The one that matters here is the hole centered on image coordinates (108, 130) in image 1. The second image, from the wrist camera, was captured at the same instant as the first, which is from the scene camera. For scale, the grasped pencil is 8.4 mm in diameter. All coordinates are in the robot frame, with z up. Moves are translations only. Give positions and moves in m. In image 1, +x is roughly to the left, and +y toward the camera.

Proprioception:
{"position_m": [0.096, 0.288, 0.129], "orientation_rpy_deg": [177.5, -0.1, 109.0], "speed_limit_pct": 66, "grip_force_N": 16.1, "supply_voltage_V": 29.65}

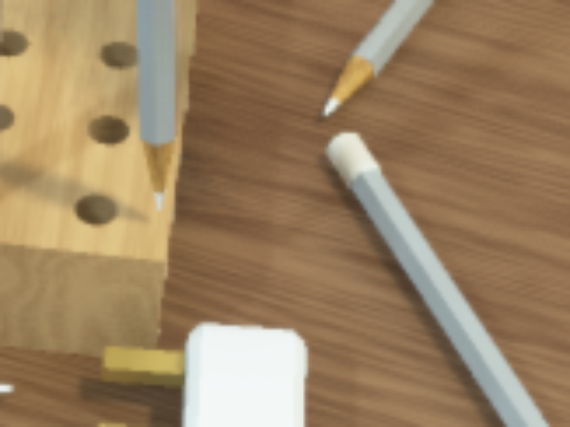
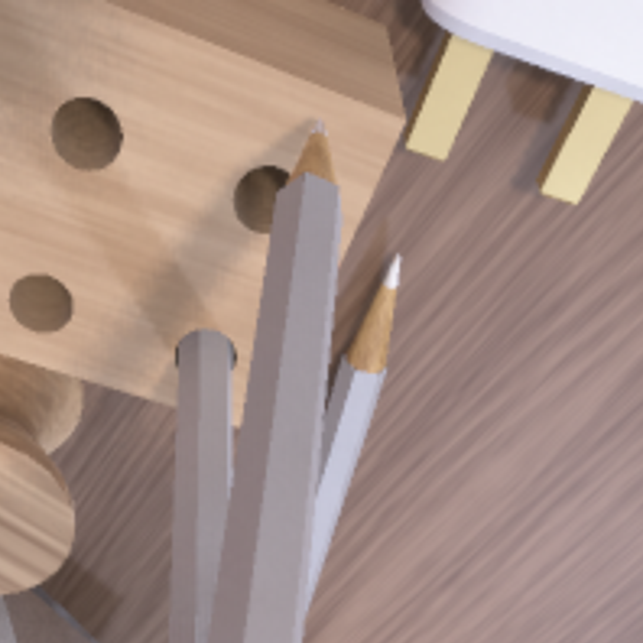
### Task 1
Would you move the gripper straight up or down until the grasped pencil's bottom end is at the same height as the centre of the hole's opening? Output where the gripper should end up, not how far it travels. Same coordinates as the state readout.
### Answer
[0.096, 0.288, 0.125]
